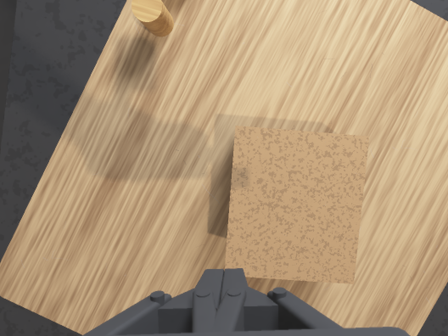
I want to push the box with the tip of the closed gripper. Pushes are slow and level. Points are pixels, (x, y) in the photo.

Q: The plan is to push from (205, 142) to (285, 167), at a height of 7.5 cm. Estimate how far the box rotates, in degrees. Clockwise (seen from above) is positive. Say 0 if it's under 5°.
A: 19
